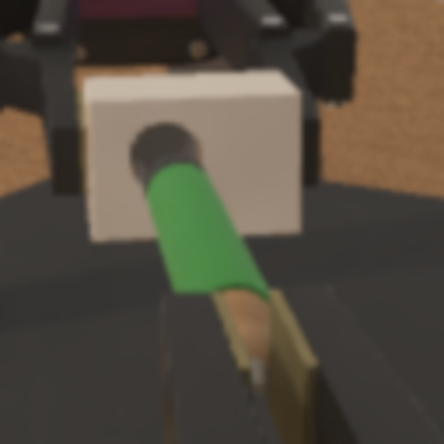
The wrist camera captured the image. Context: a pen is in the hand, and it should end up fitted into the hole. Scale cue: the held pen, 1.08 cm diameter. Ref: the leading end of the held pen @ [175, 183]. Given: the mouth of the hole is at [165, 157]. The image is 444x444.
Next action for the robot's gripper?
It's lined up and straight, so slide it straight in.
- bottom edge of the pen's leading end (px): [175, 209]
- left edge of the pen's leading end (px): [148, 184]
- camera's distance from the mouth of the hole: 24.2 cm
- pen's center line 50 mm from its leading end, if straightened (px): [213, 277]
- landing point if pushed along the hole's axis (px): [165, 158]
